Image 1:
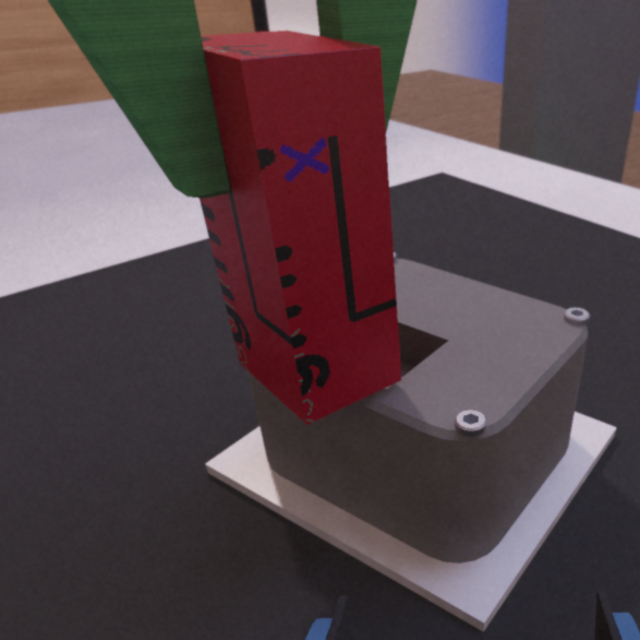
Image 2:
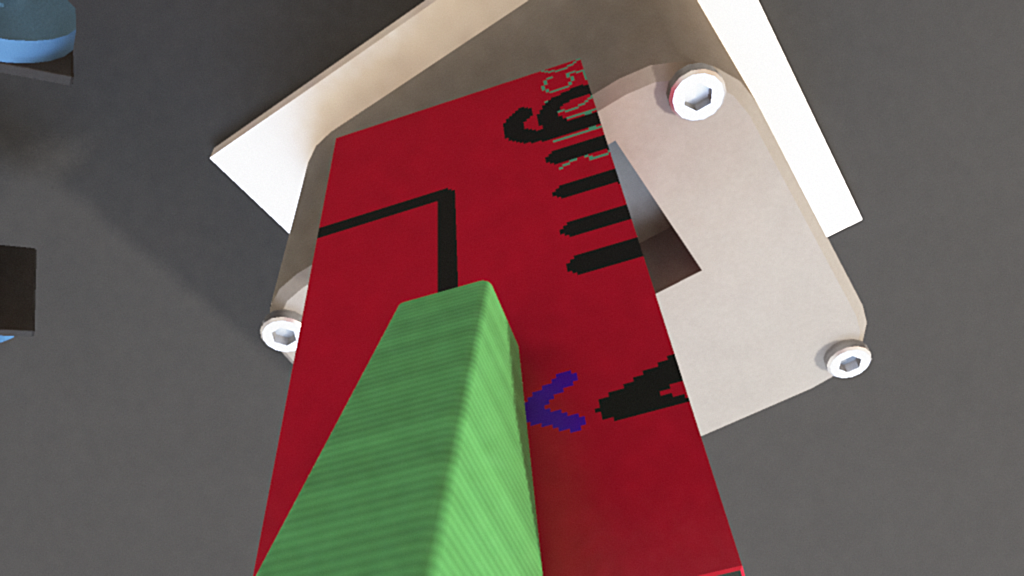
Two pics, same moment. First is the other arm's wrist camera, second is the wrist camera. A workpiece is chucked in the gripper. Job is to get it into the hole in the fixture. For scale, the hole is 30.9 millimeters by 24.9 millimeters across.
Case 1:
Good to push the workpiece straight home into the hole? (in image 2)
Not yet. Turn the workpiece 15.8° counterclockwise, as seen from its rear end. Shift the workpiece 8.0 mm right and 15.1 mm away from the camera. Then guide it straight in.
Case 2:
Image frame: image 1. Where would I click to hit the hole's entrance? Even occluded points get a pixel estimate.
(368, 343)
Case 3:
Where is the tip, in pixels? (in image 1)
(319, 372)
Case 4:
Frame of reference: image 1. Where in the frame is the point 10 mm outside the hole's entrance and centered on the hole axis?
(365, 307)
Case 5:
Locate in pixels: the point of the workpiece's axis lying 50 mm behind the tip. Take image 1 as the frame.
(282, 136)
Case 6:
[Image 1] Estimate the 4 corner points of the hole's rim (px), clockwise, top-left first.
(285, 346), (353, 305), (449, 340), (387, 389)
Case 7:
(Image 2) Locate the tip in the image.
(488, 181)
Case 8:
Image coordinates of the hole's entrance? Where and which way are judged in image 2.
(559, 264)
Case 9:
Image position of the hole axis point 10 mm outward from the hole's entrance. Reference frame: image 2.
(567, 313)
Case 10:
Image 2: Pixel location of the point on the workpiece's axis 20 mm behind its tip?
(497, 282)
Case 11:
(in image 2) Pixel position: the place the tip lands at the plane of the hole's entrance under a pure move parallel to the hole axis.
(488, 176)
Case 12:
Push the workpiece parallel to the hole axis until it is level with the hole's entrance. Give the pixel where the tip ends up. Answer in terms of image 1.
(319, 376)
